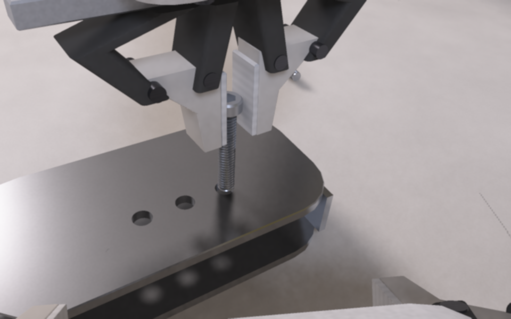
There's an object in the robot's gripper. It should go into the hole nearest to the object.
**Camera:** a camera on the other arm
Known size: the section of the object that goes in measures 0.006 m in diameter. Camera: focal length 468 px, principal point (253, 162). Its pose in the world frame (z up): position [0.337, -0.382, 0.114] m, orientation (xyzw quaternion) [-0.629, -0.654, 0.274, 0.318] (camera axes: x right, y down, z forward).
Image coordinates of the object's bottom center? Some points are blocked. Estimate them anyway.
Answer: (226, 186)
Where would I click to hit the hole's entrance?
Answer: (224, 188)
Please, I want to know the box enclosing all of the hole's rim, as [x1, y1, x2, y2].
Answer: [214, 181, 233, 194]
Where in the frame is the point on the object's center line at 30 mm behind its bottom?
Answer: (227, 115)
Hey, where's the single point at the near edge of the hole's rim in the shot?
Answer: (224, 194)
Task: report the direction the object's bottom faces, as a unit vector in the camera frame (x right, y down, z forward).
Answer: [-0.05, 0.77, 0.63]
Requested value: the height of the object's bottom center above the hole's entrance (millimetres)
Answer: 1.7 mm
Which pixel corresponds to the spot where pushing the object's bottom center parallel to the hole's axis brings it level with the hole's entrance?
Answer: (225, 189)
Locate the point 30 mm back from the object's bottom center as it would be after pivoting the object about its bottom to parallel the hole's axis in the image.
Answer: (229, 116)
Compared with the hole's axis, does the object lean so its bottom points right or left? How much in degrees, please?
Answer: right, 1.1 deg
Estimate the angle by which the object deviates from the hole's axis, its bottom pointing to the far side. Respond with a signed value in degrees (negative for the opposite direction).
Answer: -1.0
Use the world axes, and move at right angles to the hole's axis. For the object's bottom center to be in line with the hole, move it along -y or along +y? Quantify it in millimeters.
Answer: -y, 0.6 mm
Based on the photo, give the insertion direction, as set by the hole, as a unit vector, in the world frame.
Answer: [0.00, 0.00, -1.00]
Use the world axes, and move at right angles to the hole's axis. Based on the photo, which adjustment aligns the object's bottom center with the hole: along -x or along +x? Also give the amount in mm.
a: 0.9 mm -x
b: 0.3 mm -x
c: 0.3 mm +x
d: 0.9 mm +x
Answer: a
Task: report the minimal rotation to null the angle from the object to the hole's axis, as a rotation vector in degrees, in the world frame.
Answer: [-1, 1, 0]
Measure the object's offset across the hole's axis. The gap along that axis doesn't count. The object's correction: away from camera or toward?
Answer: Away from the camera.
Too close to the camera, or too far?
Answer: Too close.
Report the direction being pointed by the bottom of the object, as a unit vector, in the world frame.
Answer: [0.02, 0.02, -1.00]
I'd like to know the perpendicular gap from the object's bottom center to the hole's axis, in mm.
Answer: 1.0 mm
